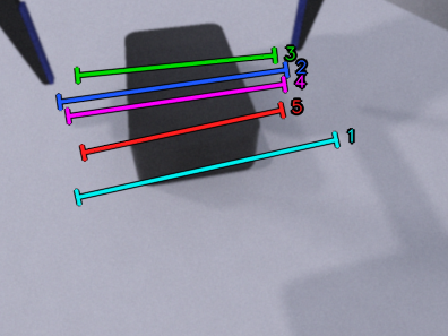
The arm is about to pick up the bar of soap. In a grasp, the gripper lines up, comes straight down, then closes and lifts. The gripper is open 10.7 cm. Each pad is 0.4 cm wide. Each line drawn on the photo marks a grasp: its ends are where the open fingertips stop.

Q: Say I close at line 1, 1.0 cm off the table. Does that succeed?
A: No.
